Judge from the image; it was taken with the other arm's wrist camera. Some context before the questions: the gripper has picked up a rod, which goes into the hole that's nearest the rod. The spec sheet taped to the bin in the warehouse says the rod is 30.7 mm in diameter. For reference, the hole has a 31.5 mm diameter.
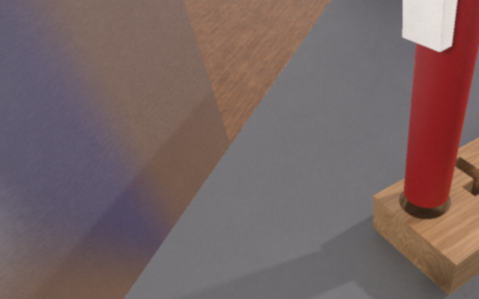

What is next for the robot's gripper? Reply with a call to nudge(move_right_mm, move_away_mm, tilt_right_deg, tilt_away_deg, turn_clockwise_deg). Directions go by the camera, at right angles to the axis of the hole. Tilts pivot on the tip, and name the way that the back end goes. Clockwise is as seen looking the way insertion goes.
nudge(-0.2, -0.2, -1, 0, 0)
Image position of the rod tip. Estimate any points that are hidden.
x=426, y=193
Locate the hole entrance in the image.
x=425, y=200
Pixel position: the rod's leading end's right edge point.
x=445, y=196
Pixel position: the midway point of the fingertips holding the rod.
x=452, y=28
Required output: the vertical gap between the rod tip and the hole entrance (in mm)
6.2
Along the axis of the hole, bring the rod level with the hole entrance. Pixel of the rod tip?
x=425, y=200
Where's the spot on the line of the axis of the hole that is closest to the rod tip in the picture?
x=425, y=194
